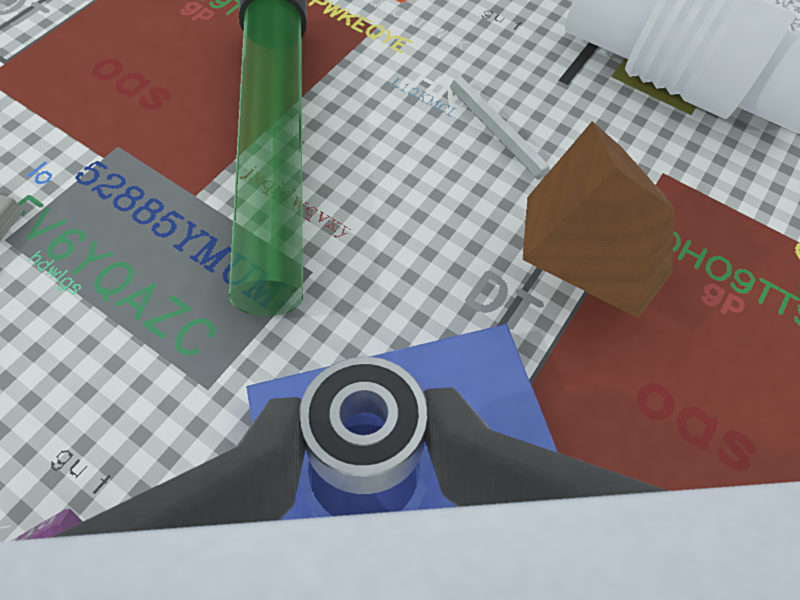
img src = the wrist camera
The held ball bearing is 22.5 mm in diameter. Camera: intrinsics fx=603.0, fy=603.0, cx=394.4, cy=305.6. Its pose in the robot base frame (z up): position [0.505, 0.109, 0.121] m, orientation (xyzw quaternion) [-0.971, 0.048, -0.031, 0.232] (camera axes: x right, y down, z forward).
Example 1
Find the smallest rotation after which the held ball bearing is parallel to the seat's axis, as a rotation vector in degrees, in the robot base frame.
[8, 0, 0]

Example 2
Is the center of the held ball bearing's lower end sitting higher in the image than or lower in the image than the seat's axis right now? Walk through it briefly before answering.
Leading end at [365, 433], seat at [364, 466]
Gap along the axis ≈ 15.7 mm
Pushed straight in, it lands at [365, 453]
Its miss has a component of 12.7 px up in the image
Scale that way ≈ 4.83 px/mm
Offset = 12.7 / 4.83 = 2.6 mm
Final answer: Higher

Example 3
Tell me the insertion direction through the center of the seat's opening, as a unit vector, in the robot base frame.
[0.00, 0.00, -1.00]

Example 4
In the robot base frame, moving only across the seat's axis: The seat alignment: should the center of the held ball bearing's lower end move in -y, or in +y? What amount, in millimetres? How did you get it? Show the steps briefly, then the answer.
Move right ≈ -0.2 mm, along [0.99, -0.11, 0.00]
Move down in the image ≈ 2.6 mm, along [-0.11, -0.99, 0.00]
y: -0.2 × -0.11 + 2.6 × -0.99 = -2.6 mm
Final answer: 2.6 mm -y

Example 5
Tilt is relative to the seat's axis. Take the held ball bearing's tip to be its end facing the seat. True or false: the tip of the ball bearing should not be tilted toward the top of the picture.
False

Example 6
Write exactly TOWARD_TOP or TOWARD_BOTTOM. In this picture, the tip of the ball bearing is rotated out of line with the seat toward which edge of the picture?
TOWARD_BOTTOM
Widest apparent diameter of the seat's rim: 113 px
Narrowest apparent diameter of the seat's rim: 111 px
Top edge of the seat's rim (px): [365, 412]
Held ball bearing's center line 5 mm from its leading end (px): [364, 422]
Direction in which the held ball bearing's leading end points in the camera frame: [-0.02, 0.57, 0.82]
